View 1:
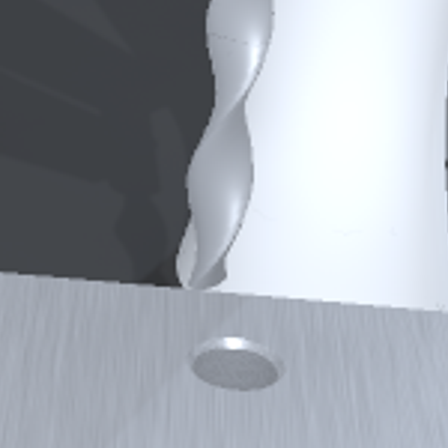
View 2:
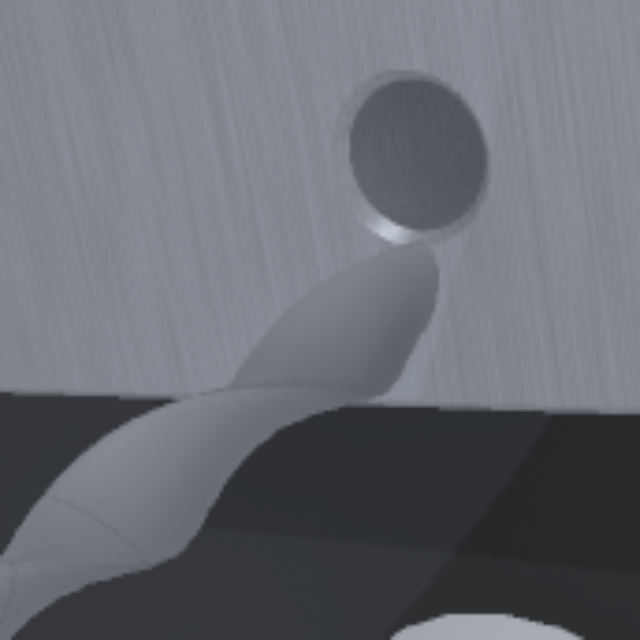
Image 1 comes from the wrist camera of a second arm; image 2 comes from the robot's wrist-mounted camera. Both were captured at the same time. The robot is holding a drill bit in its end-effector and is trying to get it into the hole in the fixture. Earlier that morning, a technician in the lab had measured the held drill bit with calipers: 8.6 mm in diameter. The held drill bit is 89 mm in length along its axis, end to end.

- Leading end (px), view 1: (207, 279)
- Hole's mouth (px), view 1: (235, 363)
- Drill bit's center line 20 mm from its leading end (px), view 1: (225, 134)
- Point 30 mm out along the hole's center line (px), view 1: (258, 154)
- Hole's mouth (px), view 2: (407, 159)
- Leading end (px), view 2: (411, 294)
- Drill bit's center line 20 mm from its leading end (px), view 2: (224, 433)
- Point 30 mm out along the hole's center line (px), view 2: (124, 303)
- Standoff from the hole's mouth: 7.9 mm
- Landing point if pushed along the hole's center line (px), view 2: (477, 256)
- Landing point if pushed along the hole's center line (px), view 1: (202, 331)

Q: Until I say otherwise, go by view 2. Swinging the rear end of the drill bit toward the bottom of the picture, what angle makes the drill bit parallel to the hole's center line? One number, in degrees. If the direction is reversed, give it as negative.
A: -5

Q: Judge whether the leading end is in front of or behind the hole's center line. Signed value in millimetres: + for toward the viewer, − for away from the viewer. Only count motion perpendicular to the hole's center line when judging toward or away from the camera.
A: 1.3

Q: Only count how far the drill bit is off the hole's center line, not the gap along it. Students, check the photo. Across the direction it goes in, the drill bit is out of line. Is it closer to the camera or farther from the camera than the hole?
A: Closer

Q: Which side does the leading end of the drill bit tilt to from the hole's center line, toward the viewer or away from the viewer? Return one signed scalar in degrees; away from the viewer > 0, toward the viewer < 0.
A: -4

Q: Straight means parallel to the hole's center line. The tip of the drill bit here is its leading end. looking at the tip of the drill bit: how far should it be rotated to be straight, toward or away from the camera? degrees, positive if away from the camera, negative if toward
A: +4°

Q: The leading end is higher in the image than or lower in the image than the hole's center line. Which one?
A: Lower
